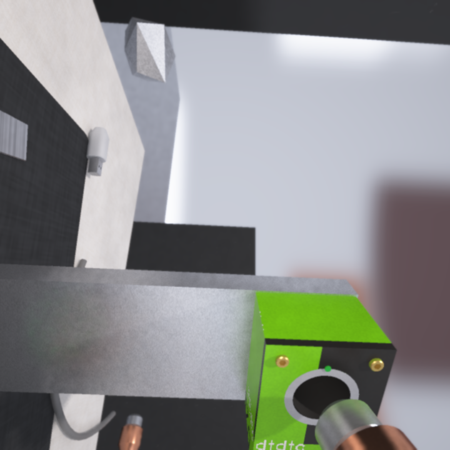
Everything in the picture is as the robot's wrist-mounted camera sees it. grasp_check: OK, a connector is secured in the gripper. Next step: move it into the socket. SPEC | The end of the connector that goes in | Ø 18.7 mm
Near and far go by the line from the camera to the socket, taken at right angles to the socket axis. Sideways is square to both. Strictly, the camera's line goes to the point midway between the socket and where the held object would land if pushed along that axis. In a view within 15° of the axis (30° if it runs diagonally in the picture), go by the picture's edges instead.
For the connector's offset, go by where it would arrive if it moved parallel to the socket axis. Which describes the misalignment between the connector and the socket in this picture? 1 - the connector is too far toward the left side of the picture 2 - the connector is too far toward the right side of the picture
2
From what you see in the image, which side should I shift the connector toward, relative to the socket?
The left
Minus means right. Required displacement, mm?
3 mm
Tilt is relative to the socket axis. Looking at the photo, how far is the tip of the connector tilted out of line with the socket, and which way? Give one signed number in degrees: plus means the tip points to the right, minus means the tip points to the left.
-11°
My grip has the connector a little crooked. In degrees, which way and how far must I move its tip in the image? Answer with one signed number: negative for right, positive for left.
-11°
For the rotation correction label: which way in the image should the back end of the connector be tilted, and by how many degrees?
Left, 11°
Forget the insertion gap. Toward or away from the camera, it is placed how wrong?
Too far away from the camera
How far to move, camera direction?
2 mm toward the camera.
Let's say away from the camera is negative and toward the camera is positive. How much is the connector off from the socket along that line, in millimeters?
-2 mm
